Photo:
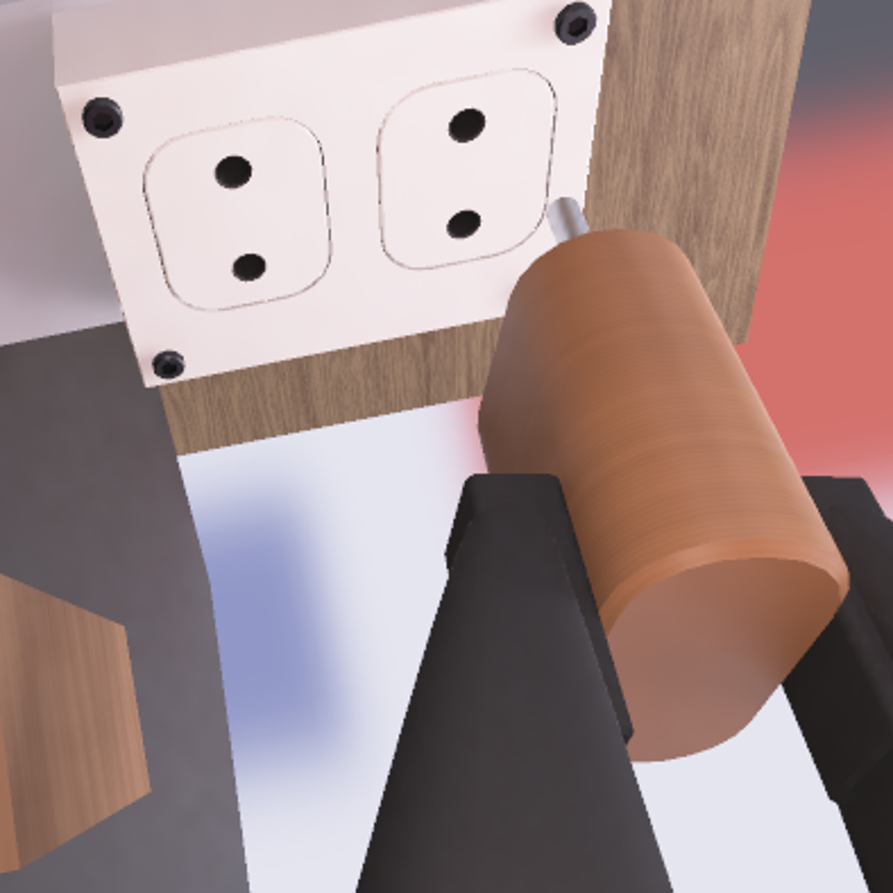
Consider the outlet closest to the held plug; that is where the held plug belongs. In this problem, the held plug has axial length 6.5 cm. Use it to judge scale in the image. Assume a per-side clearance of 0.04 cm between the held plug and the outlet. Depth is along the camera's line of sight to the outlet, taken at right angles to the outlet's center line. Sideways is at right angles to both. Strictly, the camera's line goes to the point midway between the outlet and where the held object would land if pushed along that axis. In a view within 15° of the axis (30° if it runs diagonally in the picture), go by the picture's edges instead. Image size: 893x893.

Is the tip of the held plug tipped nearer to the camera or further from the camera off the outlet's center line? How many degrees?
Further, 5°
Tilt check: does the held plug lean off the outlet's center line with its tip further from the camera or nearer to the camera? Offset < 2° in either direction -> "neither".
Further
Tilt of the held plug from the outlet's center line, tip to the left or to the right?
Right
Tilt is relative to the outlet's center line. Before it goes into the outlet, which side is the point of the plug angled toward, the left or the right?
It's angled toward the right.
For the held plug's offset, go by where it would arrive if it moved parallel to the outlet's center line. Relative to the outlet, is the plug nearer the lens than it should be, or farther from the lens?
Nearer
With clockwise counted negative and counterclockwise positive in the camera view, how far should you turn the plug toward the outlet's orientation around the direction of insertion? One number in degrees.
+9°
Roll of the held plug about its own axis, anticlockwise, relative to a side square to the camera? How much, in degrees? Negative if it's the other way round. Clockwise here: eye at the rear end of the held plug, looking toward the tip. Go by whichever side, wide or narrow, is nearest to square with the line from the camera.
-28
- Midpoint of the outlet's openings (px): [465, 177]
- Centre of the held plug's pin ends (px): [544, 265]
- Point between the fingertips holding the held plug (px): [646, 517]
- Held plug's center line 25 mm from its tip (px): [587, 388]
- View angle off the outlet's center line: 39°
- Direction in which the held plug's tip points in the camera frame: [-0.01, -0.72, 0.69]
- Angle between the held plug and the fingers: 0°
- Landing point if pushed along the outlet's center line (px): [483, 155]
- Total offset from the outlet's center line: 5 mm
